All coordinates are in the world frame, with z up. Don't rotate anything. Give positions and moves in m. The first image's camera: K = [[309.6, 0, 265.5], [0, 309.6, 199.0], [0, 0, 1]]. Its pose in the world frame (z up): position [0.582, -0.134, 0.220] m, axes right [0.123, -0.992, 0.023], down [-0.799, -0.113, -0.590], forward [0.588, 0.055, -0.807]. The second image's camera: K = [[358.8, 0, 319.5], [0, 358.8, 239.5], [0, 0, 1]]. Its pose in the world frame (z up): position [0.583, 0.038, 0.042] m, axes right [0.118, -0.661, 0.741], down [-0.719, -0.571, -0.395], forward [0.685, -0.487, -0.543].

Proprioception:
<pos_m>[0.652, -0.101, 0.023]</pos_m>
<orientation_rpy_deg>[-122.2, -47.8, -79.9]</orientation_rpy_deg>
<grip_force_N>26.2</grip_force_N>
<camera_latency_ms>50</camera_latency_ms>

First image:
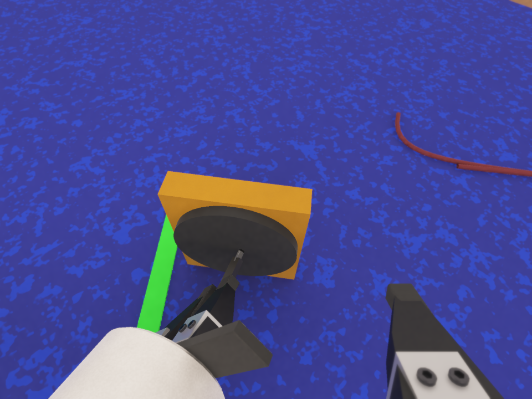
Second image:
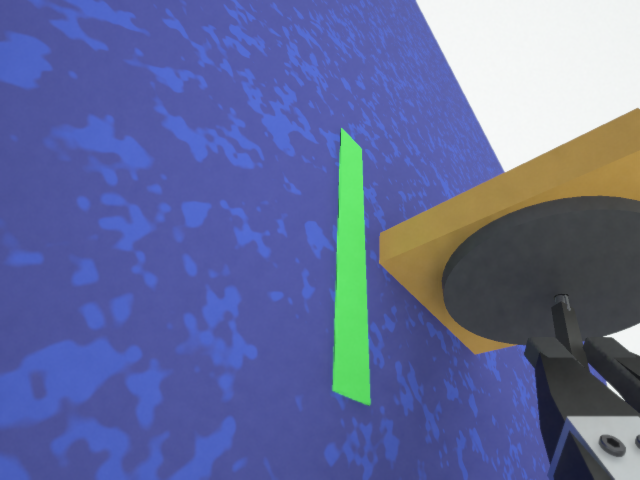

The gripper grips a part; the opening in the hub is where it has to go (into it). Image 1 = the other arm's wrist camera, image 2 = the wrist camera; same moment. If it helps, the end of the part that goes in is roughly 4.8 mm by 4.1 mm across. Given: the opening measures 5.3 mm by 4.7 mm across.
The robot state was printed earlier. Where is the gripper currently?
[0.652, -0.101, 0.023]
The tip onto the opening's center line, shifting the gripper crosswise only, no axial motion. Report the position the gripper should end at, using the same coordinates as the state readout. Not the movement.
[0.652, -0.101, 0.023]
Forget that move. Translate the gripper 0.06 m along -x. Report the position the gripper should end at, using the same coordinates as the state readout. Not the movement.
[0.592, -0.101, 0.023]
